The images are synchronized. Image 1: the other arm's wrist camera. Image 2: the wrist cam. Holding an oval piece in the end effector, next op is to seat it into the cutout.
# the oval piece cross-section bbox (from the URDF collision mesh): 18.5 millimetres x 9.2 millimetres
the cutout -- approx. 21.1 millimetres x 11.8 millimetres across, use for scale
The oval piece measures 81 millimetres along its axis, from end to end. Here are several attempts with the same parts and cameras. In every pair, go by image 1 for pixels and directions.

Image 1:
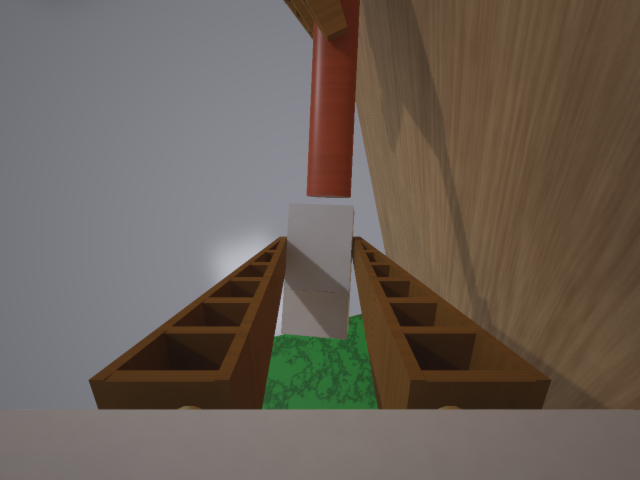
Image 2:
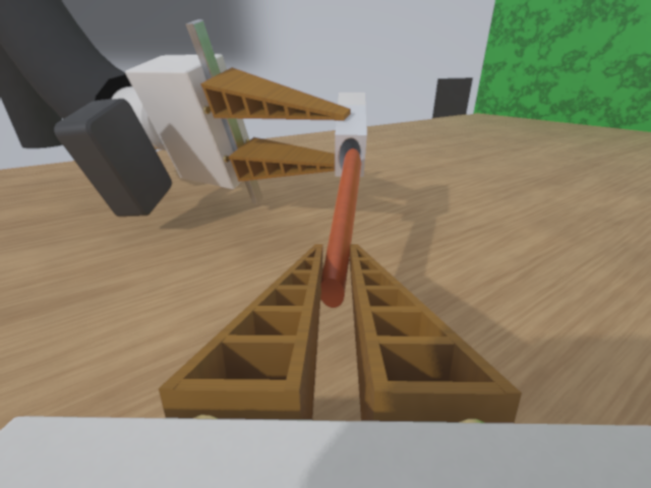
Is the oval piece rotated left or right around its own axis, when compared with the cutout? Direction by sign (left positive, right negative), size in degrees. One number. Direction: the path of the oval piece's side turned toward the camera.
0
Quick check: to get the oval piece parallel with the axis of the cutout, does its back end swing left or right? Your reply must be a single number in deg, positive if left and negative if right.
-1

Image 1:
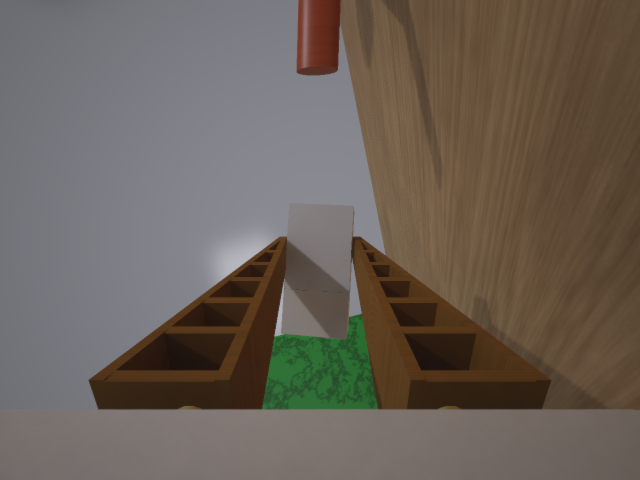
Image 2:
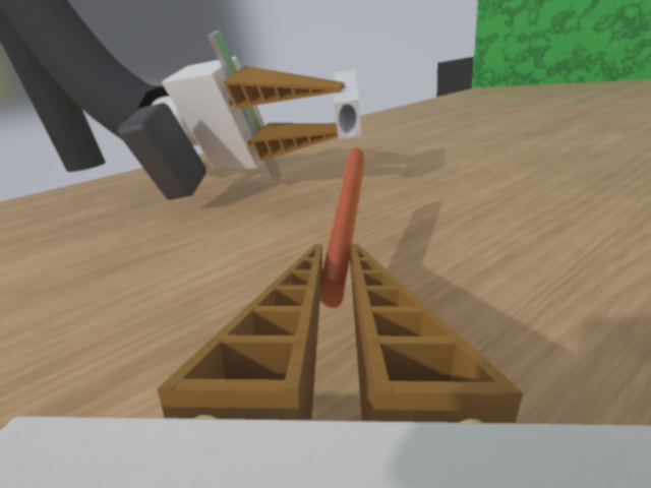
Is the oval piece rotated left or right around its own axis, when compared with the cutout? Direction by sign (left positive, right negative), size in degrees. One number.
7
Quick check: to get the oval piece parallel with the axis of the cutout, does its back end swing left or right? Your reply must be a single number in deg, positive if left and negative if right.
-1
